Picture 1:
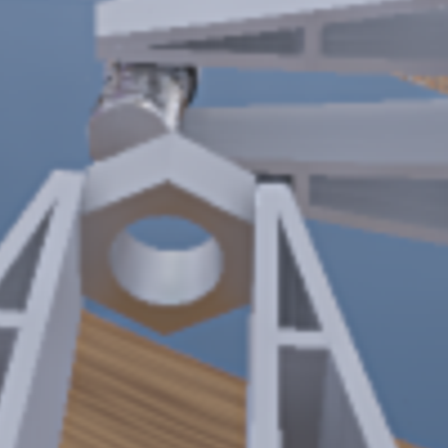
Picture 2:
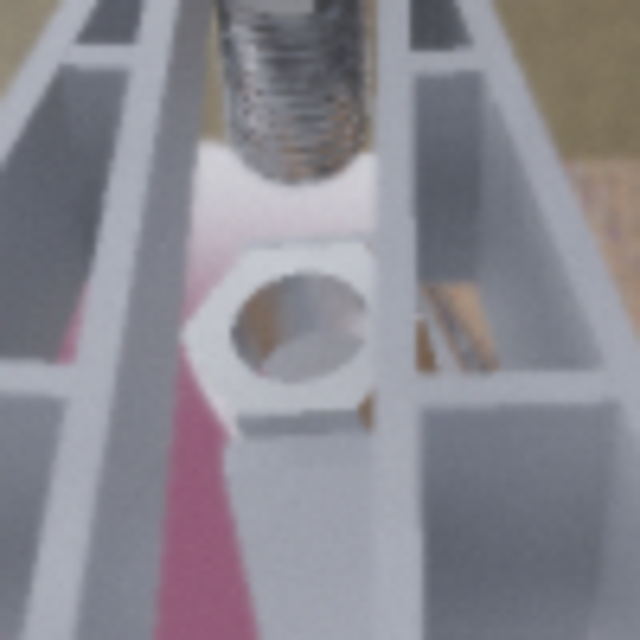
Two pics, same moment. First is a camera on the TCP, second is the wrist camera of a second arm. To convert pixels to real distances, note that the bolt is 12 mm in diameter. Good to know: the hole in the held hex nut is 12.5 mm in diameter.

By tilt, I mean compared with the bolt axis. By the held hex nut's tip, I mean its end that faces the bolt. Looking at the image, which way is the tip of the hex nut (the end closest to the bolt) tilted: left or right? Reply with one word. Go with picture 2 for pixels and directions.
left
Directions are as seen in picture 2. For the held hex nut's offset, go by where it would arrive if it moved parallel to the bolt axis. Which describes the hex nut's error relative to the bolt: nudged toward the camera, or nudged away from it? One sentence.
It's nudged toward the camera.
